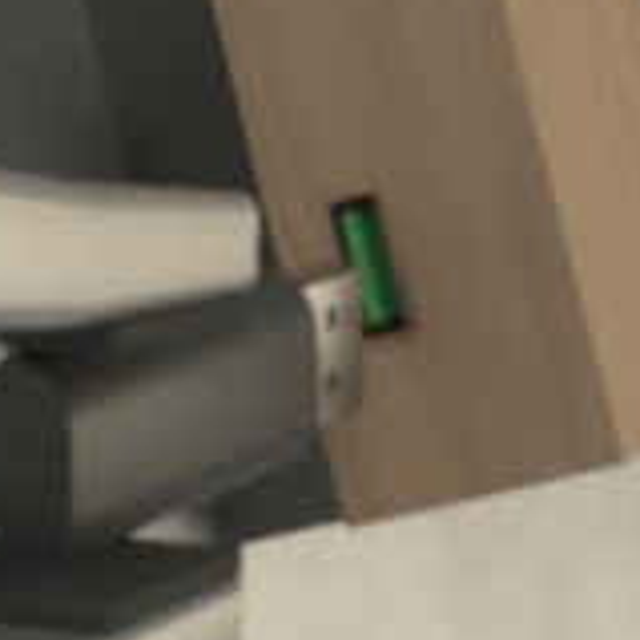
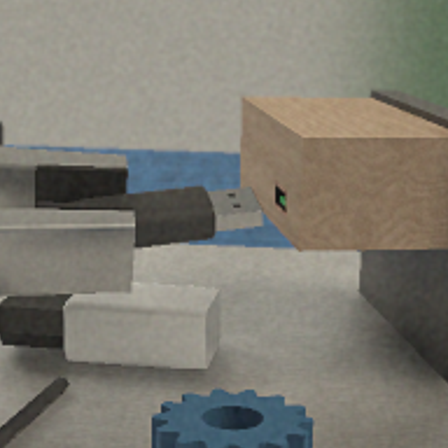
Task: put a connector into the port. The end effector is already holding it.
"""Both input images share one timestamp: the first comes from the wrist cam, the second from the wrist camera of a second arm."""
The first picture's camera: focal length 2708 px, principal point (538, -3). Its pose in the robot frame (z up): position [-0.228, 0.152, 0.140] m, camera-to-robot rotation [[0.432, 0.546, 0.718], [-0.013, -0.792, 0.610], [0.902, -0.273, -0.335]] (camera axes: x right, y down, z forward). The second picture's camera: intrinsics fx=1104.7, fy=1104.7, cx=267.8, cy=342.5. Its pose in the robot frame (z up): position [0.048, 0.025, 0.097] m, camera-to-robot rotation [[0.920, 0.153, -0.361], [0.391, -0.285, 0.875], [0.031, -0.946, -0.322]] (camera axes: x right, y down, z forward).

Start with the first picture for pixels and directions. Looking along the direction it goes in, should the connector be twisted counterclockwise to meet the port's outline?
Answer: Yes.

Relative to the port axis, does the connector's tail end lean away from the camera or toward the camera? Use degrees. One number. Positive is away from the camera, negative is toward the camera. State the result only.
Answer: 5

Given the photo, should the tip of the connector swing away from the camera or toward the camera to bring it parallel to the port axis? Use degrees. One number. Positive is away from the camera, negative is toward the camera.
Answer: 5

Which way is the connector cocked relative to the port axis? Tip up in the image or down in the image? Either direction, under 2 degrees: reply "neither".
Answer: Up

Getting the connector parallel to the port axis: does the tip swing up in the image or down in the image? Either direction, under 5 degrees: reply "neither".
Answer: neither
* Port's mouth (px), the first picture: (368, 266)
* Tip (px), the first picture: (340, 334)
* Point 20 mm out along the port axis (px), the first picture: (265, 289)
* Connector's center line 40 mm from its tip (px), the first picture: (66, 445)
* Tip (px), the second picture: (256, 206)
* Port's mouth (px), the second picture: (280, 198)
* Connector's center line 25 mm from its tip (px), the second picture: (155, 218)
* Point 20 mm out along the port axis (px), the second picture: (201, 199)
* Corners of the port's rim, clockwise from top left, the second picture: (276, 184), (286, 193), (285, 213), (275, 202)
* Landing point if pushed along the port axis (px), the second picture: (284, 205)
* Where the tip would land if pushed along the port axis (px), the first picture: (374, 325)
